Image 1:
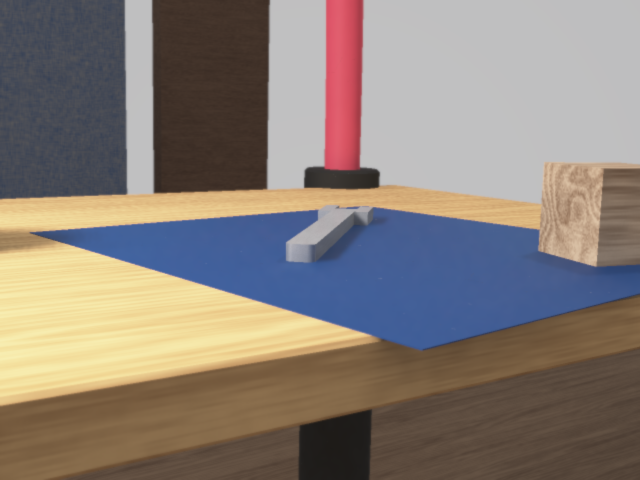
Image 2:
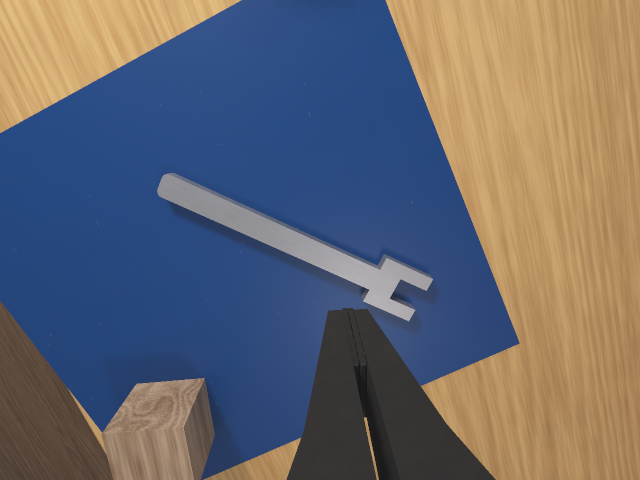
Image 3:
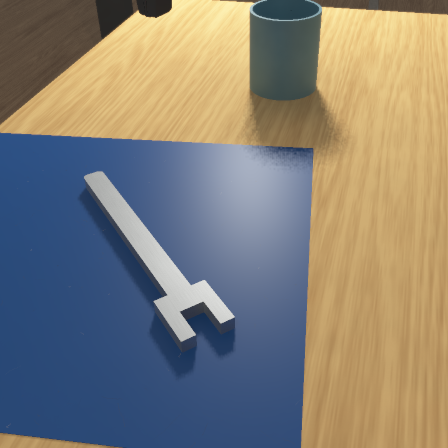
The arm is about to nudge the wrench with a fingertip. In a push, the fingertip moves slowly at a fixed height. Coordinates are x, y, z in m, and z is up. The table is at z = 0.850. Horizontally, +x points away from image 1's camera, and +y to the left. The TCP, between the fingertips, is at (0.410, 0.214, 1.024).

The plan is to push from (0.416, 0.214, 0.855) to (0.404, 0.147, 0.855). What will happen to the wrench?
It slides, and turns clockwise by about 25° (seen from above).
